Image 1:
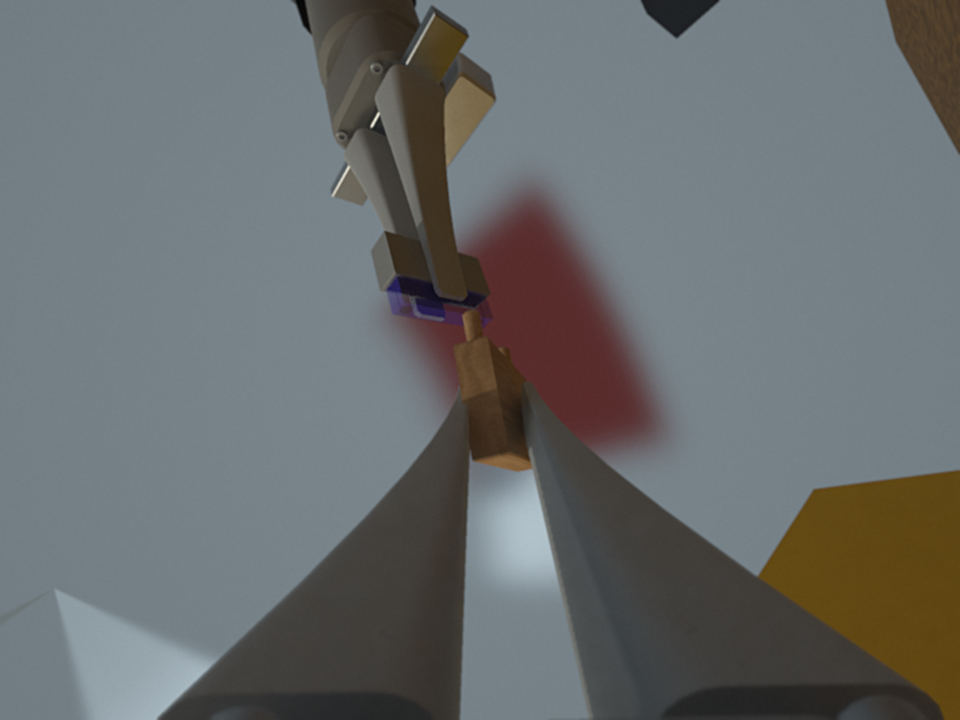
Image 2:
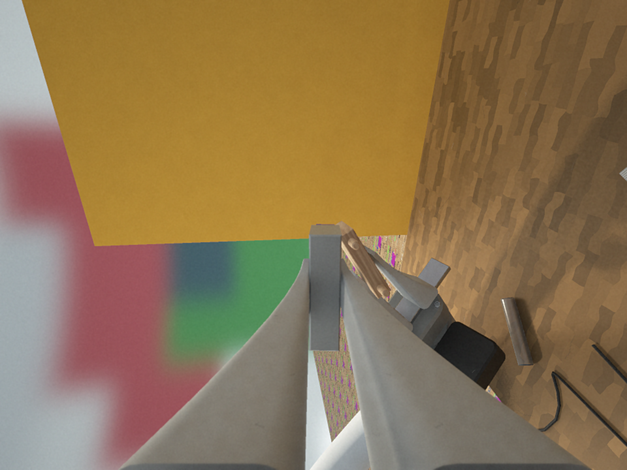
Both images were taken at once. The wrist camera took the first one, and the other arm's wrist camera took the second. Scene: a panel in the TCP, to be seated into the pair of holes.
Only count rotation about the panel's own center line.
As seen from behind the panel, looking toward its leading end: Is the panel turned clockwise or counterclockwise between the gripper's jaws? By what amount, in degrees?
18 deg counterclockwise
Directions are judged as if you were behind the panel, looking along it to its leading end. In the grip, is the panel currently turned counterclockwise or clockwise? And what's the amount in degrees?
18 deg counterclockwise
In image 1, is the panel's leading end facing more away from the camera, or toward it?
away
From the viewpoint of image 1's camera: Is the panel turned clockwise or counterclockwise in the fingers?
counterclockwise
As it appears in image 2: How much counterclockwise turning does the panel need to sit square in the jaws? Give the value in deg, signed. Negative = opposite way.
18
